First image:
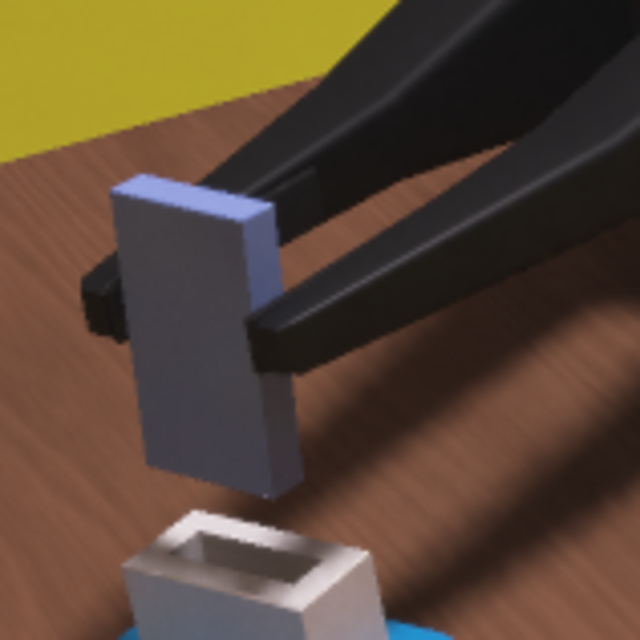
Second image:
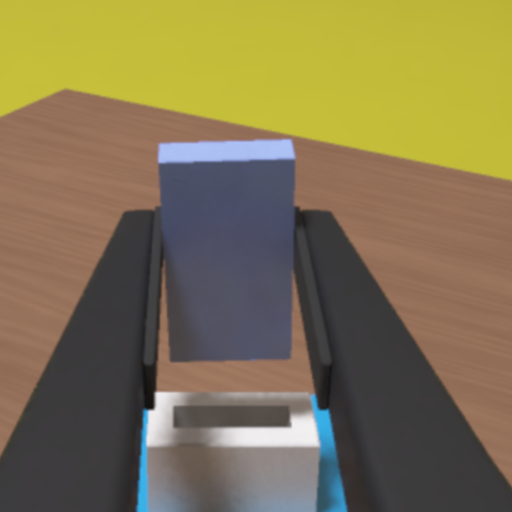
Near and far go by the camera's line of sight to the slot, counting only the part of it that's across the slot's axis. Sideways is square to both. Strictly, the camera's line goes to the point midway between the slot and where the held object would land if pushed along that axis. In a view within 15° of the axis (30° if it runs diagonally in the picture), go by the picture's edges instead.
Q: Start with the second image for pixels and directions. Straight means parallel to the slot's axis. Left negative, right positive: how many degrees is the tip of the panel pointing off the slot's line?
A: 2°
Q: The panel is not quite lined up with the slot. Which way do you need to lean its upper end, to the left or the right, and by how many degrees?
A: To the right, 2°
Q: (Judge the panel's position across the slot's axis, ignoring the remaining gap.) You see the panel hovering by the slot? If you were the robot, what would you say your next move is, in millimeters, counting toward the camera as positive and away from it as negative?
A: +0.8 mm
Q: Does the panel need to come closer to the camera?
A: Yes.
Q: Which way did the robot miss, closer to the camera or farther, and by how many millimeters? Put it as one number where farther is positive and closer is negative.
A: +0.8 mm
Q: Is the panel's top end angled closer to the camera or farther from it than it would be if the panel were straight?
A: It's angled closer to the camera.
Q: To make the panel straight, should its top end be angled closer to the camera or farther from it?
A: It should be angled farther from the camera.
